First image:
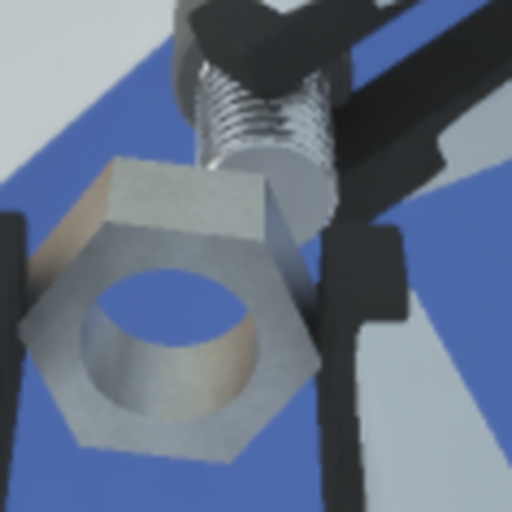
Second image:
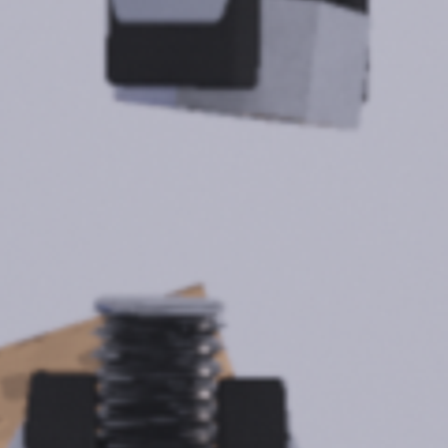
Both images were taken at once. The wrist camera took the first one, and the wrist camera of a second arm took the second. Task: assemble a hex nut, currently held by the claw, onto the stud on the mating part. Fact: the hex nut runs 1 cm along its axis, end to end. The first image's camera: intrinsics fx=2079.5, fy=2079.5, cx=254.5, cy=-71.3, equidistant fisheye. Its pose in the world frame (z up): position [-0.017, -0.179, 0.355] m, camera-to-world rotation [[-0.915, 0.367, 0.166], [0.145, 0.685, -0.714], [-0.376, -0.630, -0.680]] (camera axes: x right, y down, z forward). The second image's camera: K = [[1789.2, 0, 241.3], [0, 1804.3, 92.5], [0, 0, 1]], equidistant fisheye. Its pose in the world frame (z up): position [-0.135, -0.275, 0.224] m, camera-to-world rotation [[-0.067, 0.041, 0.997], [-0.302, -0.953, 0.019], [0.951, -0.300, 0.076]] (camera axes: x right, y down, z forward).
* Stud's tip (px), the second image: (159, 299)
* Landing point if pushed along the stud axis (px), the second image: (230, 297)
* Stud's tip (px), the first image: (266, 200)
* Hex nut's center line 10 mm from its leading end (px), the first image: (169, 345)
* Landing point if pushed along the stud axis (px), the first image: (178, 161)
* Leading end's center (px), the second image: (235, 116)
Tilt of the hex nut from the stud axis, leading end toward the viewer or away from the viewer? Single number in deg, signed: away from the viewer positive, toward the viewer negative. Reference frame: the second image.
1
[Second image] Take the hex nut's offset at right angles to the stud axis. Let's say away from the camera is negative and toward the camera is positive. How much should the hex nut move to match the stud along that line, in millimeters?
+5.4 mm
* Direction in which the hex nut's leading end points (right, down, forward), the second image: [-0.12, 0.99, -0.03]
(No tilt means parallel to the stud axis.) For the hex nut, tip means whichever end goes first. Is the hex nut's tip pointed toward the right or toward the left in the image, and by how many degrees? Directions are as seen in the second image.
Toward the left, 5°
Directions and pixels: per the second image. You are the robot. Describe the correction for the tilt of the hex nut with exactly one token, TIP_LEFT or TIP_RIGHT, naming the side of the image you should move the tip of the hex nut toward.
TIP_RIGHT
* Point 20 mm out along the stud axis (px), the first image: (271, 346)
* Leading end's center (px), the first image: (174, 275)
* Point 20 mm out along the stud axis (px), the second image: (166, 66)
